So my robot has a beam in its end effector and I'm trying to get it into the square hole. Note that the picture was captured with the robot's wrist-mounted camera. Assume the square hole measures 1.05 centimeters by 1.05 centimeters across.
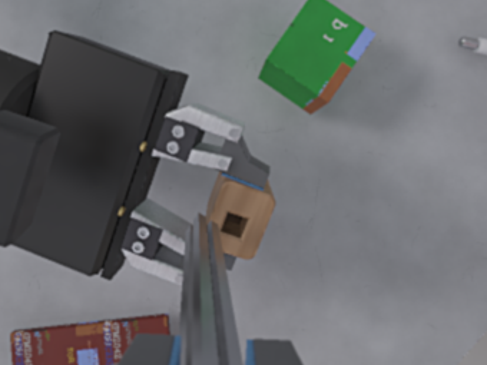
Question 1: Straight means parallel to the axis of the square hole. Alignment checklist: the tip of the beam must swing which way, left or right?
right
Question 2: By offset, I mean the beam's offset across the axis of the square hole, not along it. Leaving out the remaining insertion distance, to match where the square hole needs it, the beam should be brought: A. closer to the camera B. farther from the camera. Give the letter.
B
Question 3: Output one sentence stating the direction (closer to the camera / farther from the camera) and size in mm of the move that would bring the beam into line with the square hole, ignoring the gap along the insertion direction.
Move it 5 mm farther from the camera.
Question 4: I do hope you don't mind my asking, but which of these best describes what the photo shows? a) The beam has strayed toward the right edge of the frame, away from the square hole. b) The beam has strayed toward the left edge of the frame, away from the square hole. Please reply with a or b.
b
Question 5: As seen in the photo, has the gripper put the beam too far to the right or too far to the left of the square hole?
It has put it too far to the left.
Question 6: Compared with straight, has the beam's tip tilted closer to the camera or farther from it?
Farther from the camera.
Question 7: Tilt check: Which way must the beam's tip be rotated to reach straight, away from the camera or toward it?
The tip must be rotated 4° toward the camera.
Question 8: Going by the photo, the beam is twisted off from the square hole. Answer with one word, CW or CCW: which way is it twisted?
CW
